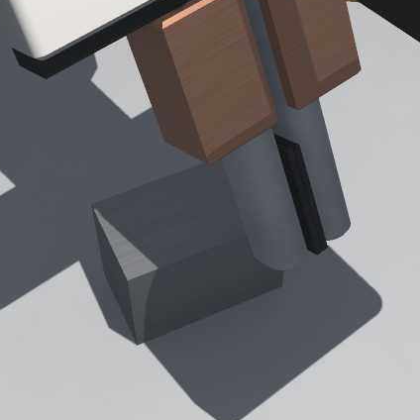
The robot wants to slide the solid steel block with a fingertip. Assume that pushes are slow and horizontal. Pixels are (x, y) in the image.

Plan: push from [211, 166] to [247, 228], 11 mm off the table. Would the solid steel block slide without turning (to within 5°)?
No

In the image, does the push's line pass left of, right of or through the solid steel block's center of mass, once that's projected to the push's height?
Right of it
